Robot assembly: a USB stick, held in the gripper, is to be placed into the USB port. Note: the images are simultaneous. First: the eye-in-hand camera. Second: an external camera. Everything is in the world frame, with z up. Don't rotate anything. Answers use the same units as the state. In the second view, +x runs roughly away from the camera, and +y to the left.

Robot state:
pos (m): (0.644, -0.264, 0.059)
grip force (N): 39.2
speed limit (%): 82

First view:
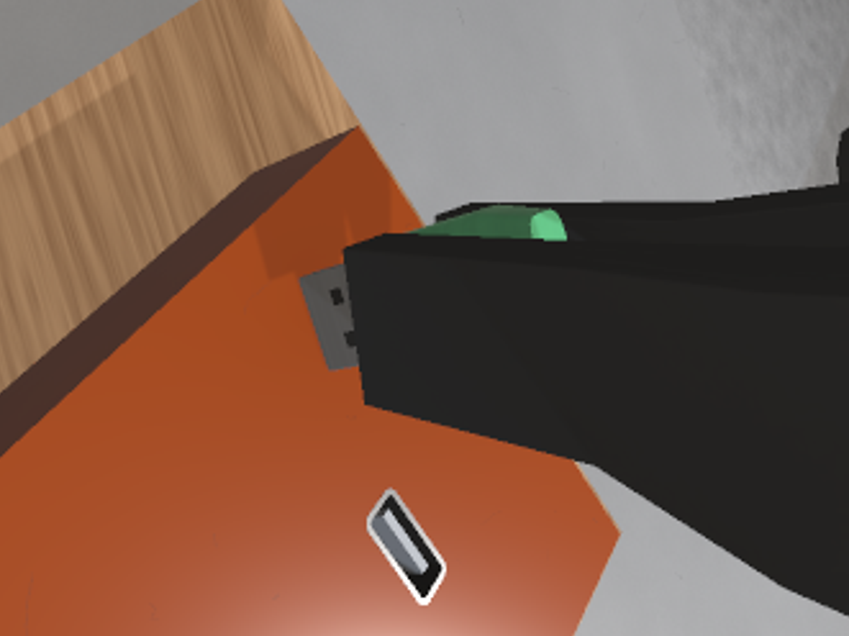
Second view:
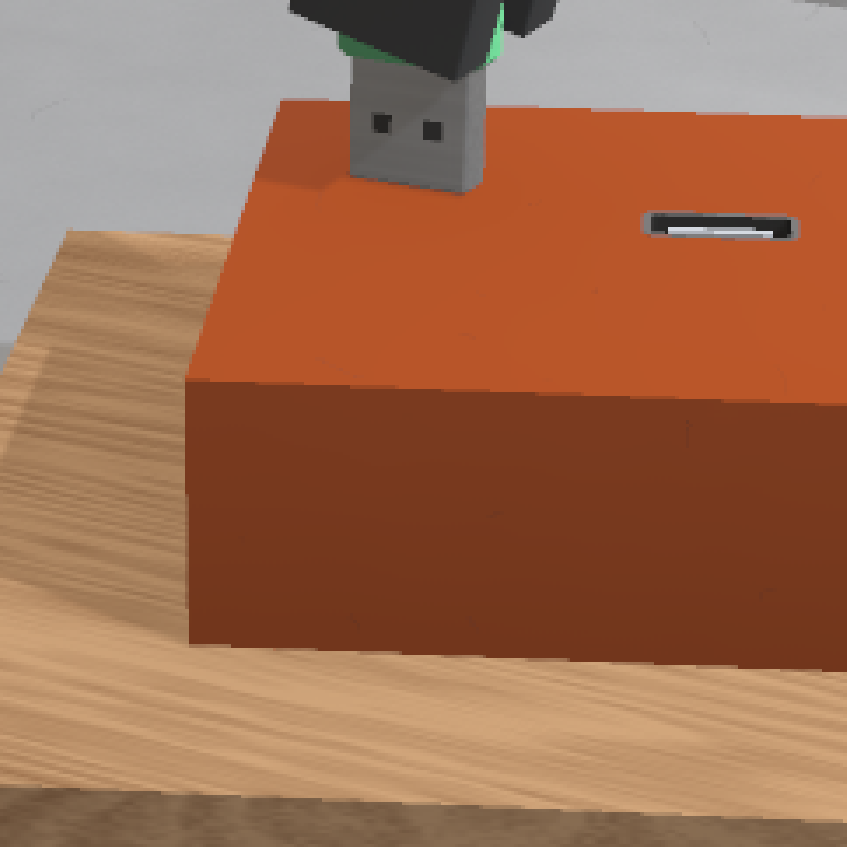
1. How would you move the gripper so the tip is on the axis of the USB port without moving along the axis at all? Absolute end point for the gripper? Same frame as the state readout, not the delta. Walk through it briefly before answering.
Now at (0.644, -0.264, 0.059)
Move by (-0.011, -0.028, 0.000)
x: 0.644 - 0.011 = 0.633
y: -0.264 - 0.028 = -0.292
z: 0.059 + 0.000 = 0.059
Answer: (0.633, -0.292, 0.059)
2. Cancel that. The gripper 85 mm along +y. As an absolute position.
(0.644, -0.179, 0.059)
